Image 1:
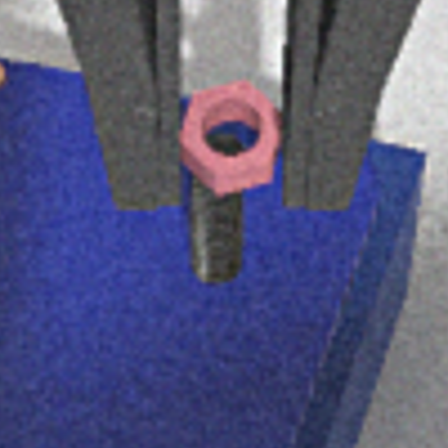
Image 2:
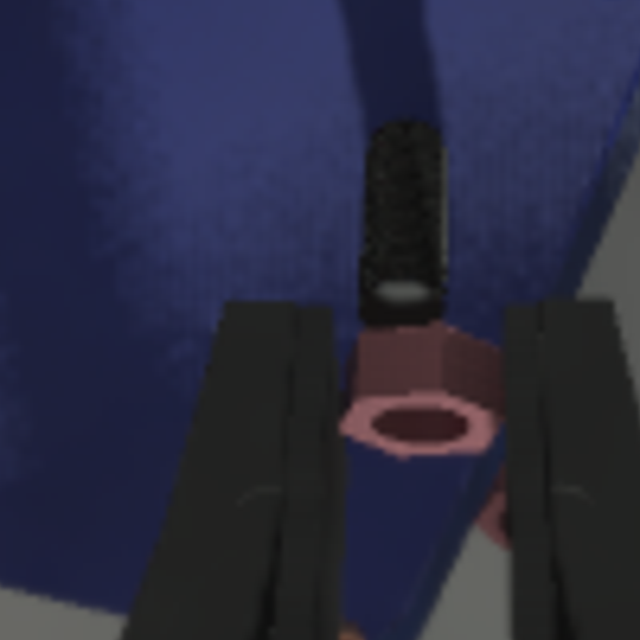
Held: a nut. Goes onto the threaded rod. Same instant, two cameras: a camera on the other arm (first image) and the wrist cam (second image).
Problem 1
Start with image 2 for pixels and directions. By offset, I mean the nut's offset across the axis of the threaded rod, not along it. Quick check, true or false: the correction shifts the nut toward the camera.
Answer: True
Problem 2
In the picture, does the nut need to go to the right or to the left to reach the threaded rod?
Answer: It needs to go to the left.
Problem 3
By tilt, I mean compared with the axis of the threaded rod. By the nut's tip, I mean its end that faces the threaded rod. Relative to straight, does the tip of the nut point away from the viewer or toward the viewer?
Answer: toward
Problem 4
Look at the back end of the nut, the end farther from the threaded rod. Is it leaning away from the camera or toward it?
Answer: Away
